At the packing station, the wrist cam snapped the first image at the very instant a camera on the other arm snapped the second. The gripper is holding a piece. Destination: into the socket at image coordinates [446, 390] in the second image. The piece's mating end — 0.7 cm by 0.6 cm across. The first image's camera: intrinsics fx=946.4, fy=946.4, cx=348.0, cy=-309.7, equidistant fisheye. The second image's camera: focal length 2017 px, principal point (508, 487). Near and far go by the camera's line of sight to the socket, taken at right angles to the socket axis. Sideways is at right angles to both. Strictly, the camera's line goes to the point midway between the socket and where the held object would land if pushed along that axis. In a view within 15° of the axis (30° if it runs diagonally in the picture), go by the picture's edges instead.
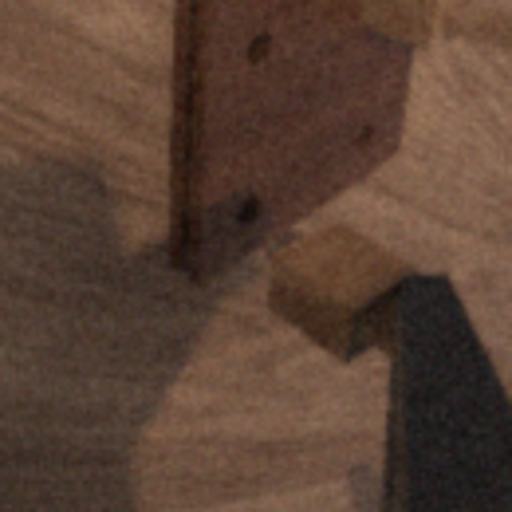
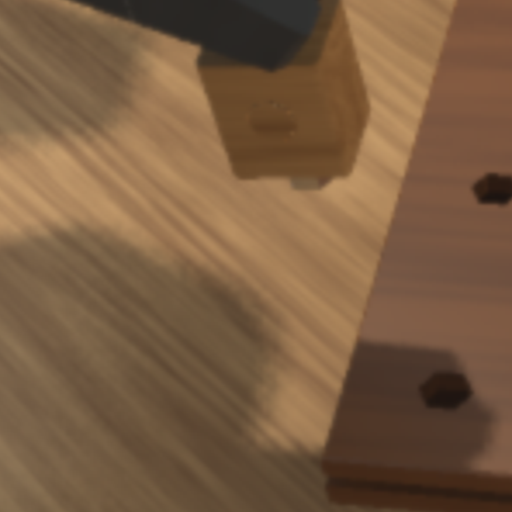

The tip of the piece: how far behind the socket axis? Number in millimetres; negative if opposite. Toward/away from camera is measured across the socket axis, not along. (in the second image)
18.6
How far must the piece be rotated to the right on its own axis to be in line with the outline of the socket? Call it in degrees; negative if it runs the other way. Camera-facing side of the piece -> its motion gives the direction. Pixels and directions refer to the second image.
0
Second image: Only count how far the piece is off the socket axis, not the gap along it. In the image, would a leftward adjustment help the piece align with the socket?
No
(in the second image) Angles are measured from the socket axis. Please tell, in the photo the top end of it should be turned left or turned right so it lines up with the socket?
right
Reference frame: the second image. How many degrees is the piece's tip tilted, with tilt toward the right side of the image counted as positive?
6°
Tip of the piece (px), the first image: (279, 247)
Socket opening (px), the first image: (248, 211)
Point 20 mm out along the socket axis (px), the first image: (329, 256)
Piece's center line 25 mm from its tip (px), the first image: (395, 326)
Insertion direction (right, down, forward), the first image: [-0.80, -0.14, 0.58]
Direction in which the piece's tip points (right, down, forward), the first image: [-0.73, -0.17, 0.66]
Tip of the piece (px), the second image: (312, 174)
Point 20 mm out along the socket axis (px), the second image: (433, 275)
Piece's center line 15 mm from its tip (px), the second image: (283, 79)
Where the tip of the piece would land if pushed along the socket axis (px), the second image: (333, 300)
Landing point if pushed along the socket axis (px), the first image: (186, 191)
